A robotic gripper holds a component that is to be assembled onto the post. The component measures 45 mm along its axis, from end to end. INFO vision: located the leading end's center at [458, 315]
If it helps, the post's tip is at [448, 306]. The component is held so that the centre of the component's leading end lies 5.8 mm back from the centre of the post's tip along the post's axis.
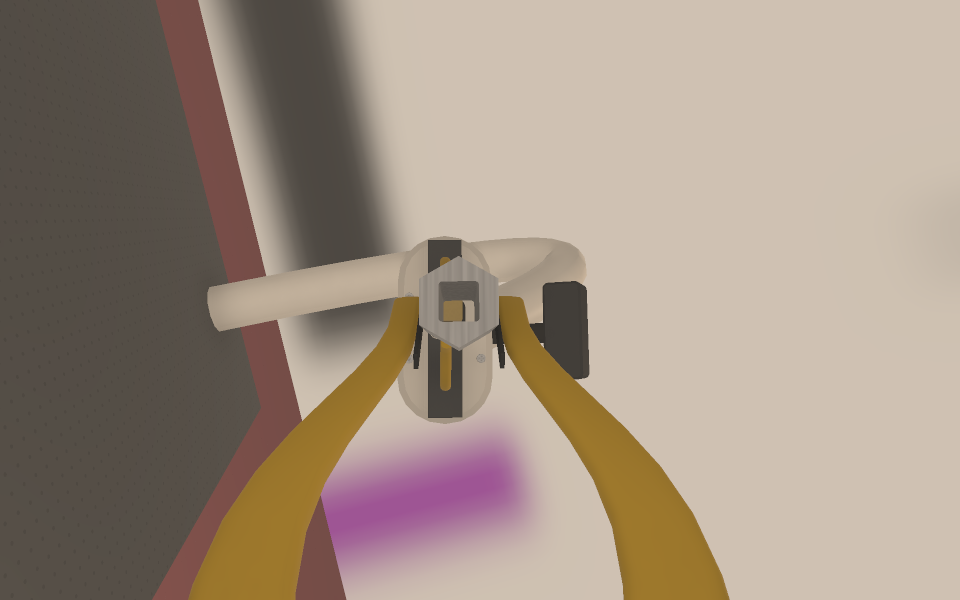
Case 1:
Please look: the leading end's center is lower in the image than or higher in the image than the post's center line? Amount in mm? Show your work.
Leading end at [458, 315], post at [448, 306]
Gap along the axis ≈ 5.8 mm
Pushed straight on, it lands at [458, 317]
Its miss has a component of 10.9 px toward the bottom of the picture
Scale that way ≈ 3.0 px/mm
Offset = 10.9 / 3.0 = 3.6 mm
Answer: 3.6 mm lower

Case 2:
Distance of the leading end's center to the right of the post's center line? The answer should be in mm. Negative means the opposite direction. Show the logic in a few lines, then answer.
Leading end at [458, 315], post at [448, 306]
Gap along the axis ≈ 5.8 mm
Pushed straight on, it lands at [458, 317]
Its miss has a component of 10.4 px right
Scale that way ≈ 3.01 px/mm
Offset = 10.4 / 3.01 = 3.5 mm
Answer: 3.5

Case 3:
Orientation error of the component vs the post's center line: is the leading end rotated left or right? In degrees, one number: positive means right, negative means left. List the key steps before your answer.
Leading end at [458, 315]
30 mm back along its center line: [458, 307]
If it were straight, that would be at [462, 307]
The difference has a component of 3.2 px left
At about 3.7 px/mm, that's 3.2 / 3.7 = 0.9 mm
Its tail end leans asin(0.9 / 30) = 2° that way, so its leading end points right
Answer: 2

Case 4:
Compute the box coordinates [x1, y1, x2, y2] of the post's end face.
[433, 292, 462, 320]

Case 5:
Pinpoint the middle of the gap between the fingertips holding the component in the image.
[458, 300]

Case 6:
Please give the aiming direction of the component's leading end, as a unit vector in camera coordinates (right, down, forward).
[-0.02, 0.13, 0.99]

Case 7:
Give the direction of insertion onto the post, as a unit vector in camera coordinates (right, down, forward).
[-0.05, 0.12, 0.99]

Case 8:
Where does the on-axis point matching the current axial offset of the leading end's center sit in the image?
[448, 304]
